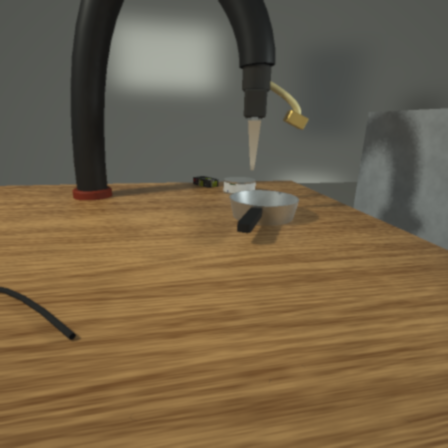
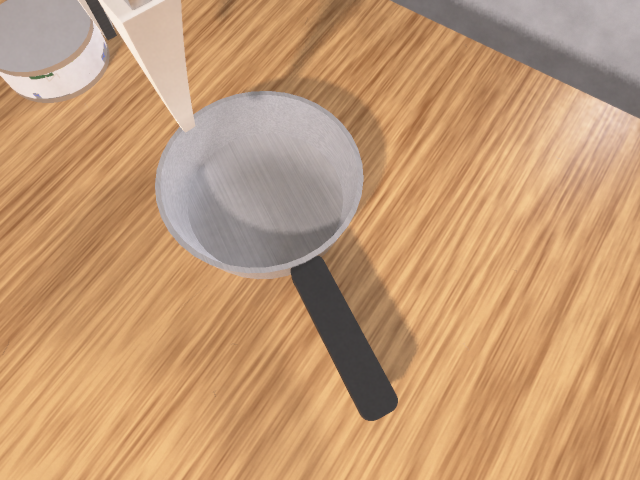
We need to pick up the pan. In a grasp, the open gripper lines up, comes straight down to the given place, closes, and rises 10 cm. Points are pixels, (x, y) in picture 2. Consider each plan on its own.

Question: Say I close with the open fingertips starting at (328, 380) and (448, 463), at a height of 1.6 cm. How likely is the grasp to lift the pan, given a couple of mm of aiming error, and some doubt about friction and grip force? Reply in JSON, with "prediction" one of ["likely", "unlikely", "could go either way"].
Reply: {"prediction": "unlikely"}

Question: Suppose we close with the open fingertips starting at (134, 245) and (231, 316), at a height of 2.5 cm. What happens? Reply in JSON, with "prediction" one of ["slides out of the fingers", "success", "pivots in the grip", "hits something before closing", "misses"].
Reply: {"prediction": "misses"}

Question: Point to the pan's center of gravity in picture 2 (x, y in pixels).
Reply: (268, 201)
